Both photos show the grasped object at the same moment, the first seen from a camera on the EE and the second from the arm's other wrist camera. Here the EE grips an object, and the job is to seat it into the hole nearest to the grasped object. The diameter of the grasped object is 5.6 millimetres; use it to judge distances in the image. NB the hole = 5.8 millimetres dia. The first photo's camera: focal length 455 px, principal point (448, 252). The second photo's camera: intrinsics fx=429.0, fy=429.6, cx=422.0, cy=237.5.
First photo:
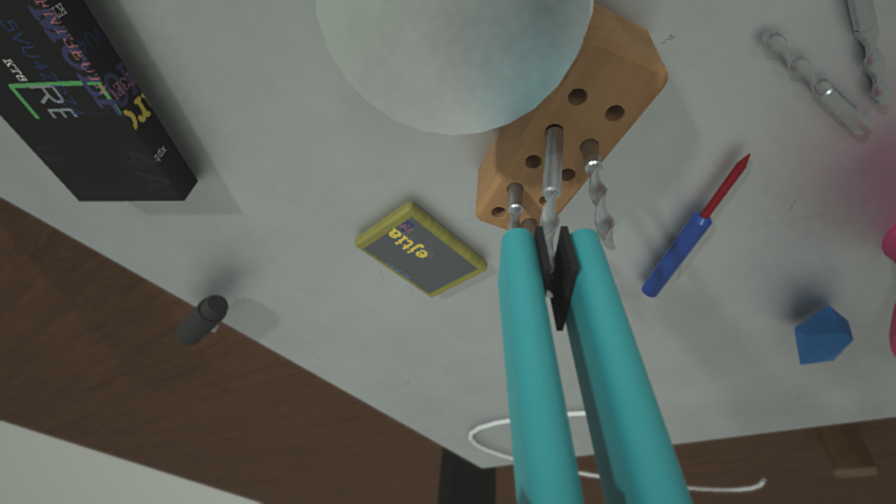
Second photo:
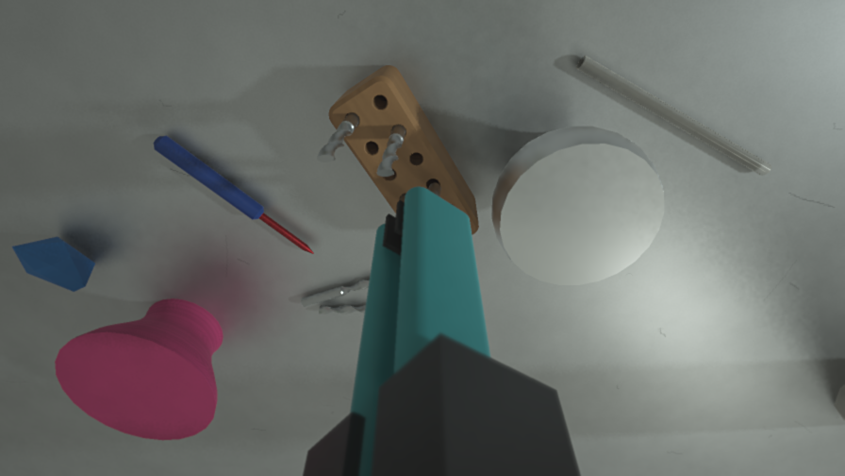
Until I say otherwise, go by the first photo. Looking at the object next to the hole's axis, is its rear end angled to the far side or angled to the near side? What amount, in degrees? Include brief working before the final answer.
Leading end at (555, 132)
30 mm back along its center line: (551, 201)
If it were straight, that would be at (562, 192)
The difference has a component of 8.3 px to the far side
At about 2.59 px/mm, that's 8.3 / 2.59 = 3.2 mm
Its rear end leans asin(3.2 / 30) = 6° that way, so its leading end points to the near side
So: far side, 6°

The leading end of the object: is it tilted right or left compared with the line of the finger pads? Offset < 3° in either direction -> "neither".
right

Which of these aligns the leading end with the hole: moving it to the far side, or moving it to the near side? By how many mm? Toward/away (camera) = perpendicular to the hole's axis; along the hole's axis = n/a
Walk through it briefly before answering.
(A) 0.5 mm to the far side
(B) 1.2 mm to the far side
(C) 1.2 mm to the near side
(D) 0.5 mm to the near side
The first photo: leading end at (555, 132), hole at (554, 132)
The second photo: leading end at (435, 188), hole at (432, 185)
Let g be the gap along the axis, d the offset away from the first photo's camera, and s the offset to the right in the first photo
s ≈ 0.3 mm
In the first photo it looks 0.2 mm out along the axis: 0.56 g + 0.83 d = 0.2
In the second photo it looks 1.0 mm across the axis (right is positive): -0.95 d - 0.32 s = 1.0
Solving: g = 2.1 mm, d = -1.2 mm
So: B
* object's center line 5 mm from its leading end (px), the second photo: (434, 191)
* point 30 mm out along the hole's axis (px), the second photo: (430, 216)
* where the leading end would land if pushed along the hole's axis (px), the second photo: (435, 186)
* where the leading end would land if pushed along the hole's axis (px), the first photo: (554, 128)
